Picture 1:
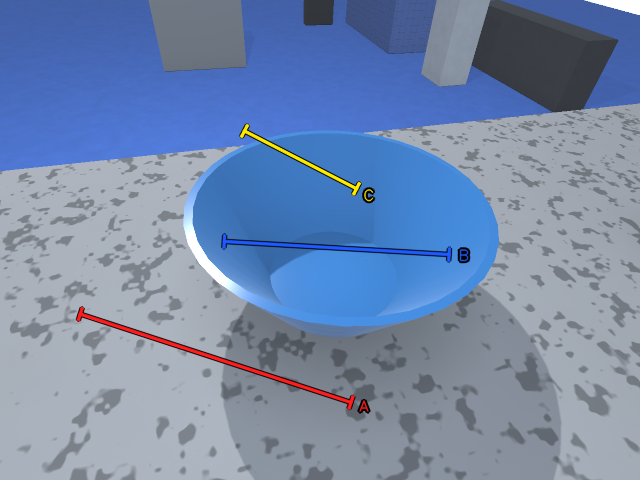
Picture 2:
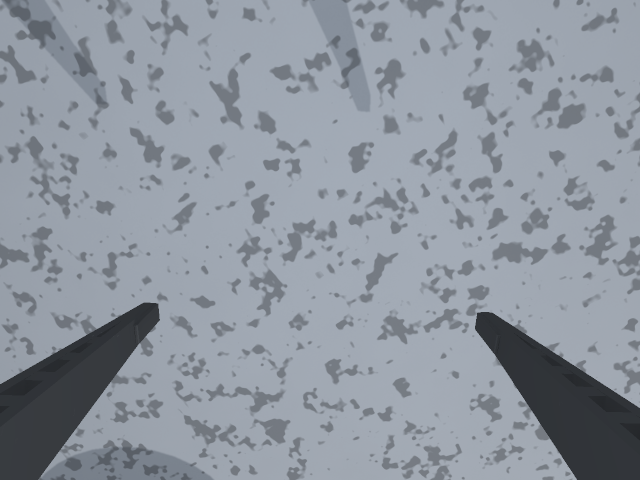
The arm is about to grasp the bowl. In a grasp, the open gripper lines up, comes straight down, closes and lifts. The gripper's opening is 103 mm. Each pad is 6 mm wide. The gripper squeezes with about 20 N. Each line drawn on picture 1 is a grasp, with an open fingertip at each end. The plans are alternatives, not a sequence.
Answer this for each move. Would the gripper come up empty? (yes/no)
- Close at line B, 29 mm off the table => yes
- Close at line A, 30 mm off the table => yes
